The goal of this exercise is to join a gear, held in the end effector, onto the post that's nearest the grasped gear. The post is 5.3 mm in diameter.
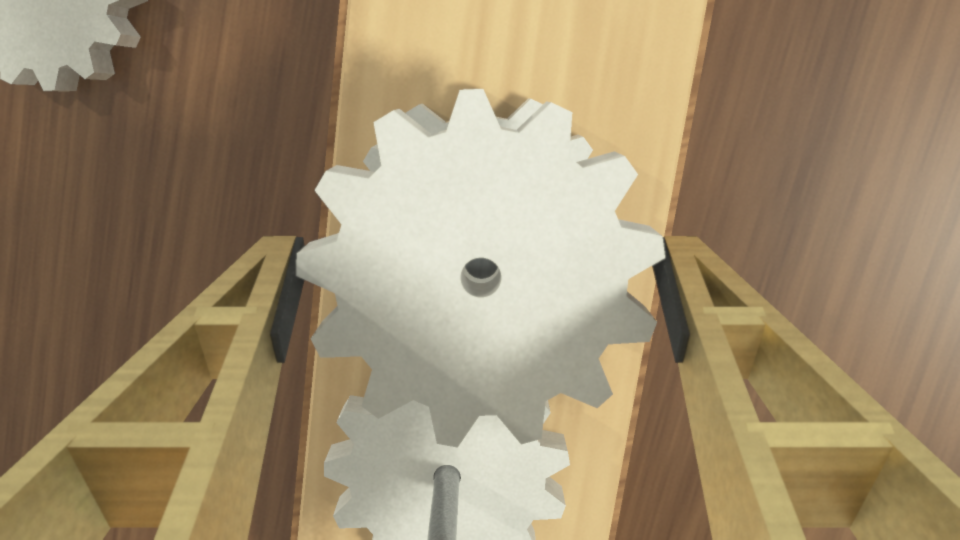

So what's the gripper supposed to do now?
It's lined up and straight, so push it straight on.
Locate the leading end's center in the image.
(480, 264)
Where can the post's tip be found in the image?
(481, 262)
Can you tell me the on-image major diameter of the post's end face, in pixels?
34 px
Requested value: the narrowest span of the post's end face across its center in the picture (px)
33 px
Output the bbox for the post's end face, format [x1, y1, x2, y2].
[464, 245, 498, 278]
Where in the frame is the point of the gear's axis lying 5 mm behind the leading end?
(480, 271)
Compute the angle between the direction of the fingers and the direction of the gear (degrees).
29°
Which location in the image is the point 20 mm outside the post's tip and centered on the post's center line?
(481, 294)
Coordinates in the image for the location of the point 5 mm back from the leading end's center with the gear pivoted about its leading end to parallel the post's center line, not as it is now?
(480, 271)
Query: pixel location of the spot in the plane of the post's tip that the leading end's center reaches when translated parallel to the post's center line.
(480, 261)
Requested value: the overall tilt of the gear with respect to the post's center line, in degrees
0°
